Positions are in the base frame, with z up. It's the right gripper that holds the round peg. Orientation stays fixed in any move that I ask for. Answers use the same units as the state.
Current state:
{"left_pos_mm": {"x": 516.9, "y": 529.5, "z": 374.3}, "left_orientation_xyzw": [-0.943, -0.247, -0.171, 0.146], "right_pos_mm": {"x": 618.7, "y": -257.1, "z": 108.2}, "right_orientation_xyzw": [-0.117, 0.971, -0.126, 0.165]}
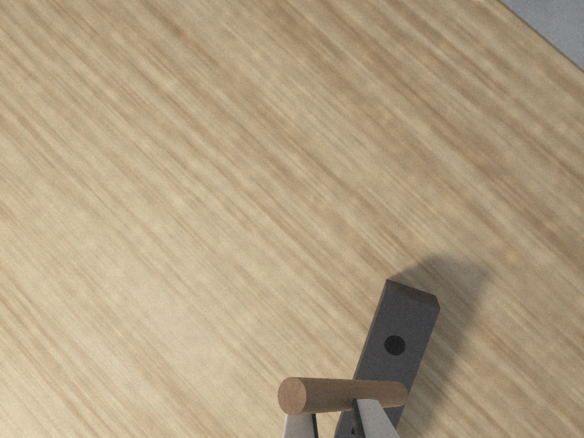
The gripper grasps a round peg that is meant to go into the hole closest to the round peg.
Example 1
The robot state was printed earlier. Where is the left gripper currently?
{"x": 516.9, "y": 529.5, "z": 374.3}
